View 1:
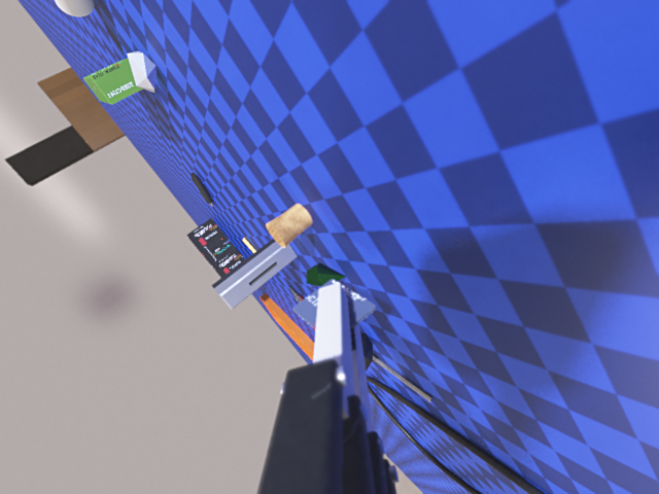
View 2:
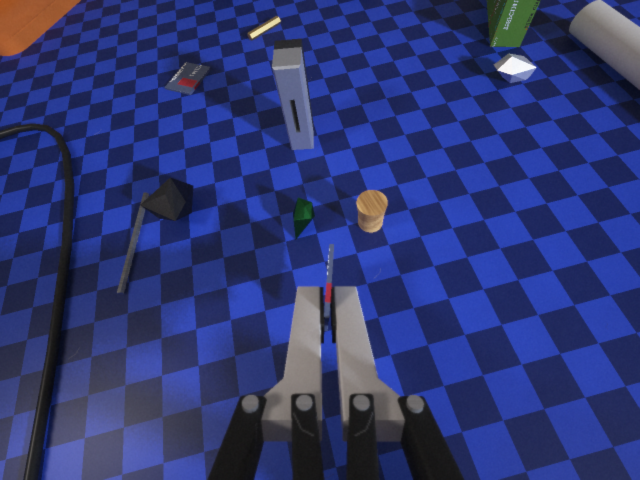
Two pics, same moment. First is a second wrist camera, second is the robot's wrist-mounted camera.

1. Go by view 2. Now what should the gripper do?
Tilt the held object's rear end 4° right, pivoting on its leading end. Turn it 6° counterclockwise, as seen from its rear end. Move the held object 20 mm left and 2 mm away from the camera. Then guide it straight in.

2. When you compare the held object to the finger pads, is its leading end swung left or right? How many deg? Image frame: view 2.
5° right

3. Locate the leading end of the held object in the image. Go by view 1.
[313, 294]

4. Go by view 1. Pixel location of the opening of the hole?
[263, 273]

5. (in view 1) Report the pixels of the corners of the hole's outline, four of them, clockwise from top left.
[248, 283], [276, 261], [278, 264], [250, 286]

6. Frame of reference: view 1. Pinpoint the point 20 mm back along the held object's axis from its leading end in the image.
[337, 312]

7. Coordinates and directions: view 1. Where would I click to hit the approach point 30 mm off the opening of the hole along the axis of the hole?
[281, 286]

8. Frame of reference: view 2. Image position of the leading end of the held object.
[330, 255]

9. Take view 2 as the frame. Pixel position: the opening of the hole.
[295, 117]

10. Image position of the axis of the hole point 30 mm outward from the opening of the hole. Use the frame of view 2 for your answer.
[293, 156]

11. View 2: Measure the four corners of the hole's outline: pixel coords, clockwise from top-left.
[289, 100], [294, 99], [300, 132], [295, 132]

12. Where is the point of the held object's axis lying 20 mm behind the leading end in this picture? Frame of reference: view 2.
[327, 297]

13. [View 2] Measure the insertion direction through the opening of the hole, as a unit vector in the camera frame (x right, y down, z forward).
[0.01, -0.88, 0.47]

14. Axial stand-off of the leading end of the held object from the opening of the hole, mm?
90 mm

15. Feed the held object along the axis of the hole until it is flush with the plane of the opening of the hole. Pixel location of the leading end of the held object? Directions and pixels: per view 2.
[328, 115]

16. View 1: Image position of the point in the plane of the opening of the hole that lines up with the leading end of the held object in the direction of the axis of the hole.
[249, 252]

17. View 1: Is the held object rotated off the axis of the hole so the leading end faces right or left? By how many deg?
2° left

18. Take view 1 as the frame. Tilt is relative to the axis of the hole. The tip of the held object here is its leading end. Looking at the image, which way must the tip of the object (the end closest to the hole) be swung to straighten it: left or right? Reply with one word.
right
